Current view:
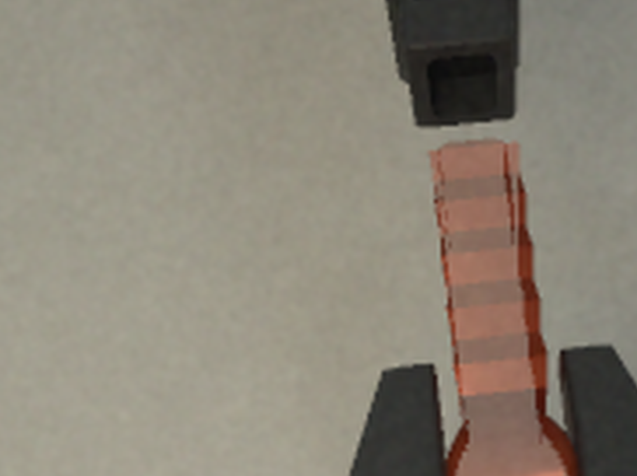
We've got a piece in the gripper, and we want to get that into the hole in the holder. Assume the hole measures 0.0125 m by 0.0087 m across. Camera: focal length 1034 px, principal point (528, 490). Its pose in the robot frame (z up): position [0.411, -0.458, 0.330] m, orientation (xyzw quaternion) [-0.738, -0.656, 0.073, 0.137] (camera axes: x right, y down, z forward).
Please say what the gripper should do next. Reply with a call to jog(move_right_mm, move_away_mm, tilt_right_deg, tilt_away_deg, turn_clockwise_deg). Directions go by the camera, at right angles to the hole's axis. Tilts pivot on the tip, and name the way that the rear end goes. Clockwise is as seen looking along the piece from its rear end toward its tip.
jog(0.0, 0.0, 0, 0, 0)

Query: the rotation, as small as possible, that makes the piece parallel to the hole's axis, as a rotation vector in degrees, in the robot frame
[0, 0, 0]
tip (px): (472, 166)
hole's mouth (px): (463, 87)
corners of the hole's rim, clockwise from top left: (425, 59), (496, 52), (497, 112), (432, 118)
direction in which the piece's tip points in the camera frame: [-0.12, -0.97, 0.23]

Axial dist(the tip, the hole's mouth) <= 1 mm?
no
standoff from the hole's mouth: 11.3 mm
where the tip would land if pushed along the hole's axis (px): (463, 87)
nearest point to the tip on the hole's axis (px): (472, 166)
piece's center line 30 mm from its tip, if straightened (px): (500, 391)
